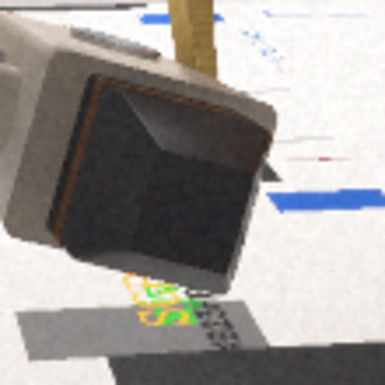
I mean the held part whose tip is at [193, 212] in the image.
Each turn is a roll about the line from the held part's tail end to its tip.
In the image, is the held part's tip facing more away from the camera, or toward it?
toward
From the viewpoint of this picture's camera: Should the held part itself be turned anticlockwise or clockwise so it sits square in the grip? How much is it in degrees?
17° anticlockwise
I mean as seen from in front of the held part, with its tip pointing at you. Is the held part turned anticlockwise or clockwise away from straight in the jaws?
clockwise
